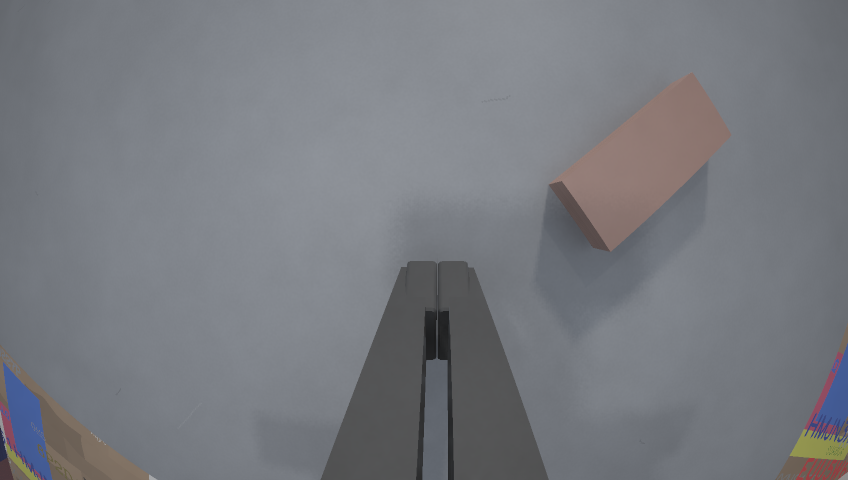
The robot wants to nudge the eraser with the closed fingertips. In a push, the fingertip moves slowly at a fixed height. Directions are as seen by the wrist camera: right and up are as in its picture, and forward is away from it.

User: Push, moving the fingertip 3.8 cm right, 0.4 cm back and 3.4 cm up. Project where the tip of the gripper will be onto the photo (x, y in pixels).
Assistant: (587, 148)

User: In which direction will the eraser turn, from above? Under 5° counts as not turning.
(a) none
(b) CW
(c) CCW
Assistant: b

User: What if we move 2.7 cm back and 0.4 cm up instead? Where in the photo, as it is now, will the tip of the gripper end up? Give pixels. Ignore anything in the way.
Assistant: (442, 280)
